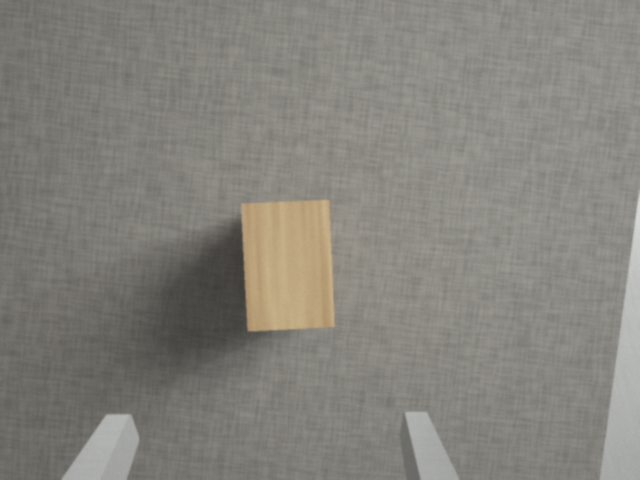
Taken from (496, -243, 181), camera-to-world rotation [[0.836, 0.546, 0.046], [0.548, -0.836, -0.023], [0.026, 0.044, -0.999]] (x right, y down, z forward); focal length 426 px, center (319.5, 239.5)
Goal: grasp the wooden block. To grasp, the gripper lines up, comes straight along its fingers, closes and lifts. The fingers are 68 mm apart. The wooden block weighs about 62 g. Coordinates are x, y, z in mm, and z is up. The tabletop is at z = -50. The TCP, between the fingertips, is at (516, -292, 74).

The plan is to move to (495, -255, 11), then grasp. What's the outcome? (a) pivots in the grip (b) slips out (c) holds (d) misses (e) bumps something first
d
